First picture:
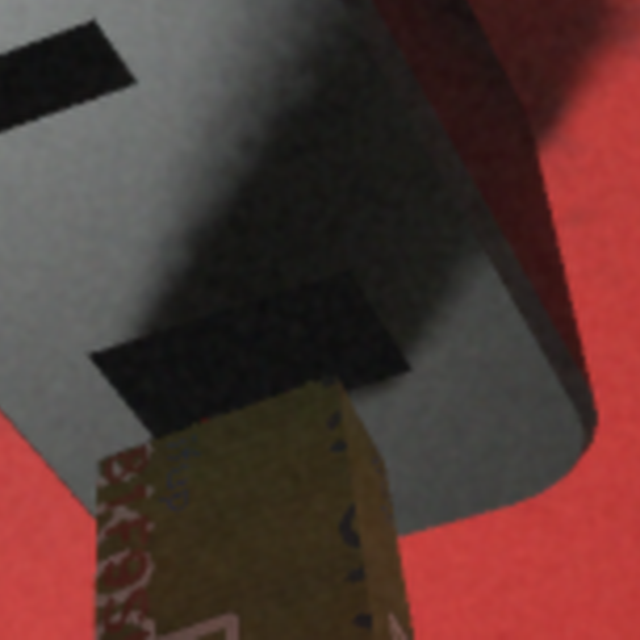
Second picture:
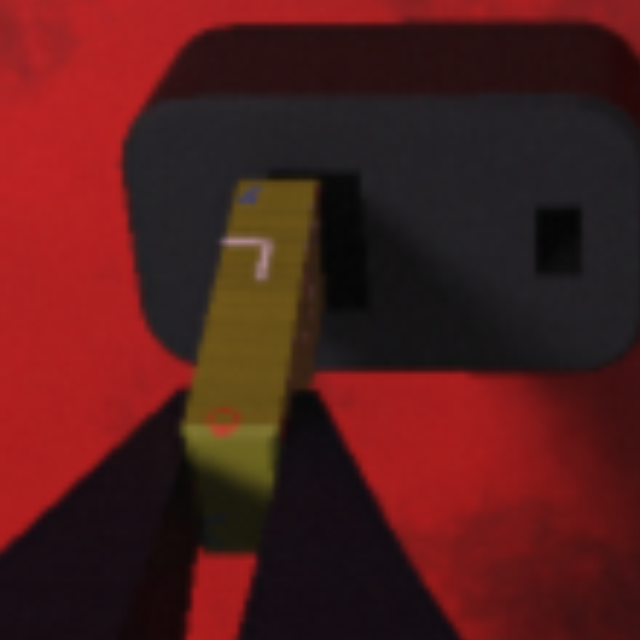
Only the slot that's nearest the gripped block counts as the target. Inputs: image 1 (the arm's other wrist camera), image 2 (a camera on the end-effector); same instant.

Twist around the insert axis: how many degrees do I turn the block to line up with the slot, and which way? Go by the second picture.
2.5°, counterclockwise

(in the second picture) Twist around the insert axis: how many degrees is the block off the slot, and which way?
2.5°, clockwise

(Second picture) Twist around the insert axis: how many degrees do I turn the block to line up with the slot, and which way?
2.5°, counterclockwise

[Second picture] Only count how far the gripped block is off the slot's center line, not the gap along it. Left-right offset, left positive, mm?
4 mm

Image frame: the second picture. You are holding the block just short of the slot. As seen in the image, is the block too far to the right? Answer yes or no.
No

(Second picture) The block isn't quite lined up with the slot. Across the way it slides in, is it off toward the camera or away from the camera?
toward

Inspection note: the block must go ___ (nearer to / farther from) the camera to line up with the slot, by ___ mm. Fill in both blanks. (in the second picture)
Farther from, 1 mm

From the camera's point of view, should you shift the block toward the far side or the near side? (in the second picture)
The far side

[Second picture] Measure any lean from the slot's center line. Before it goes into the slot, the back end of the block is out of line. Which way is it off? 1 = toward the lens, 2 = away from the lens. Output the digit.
2

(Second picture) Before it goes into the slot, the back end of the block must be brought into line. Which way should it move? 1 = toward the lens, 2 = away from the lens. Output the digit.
1

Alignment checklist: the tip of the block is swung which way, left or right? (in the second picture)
left

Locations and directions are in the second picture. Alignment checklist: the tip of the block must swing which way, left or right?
right
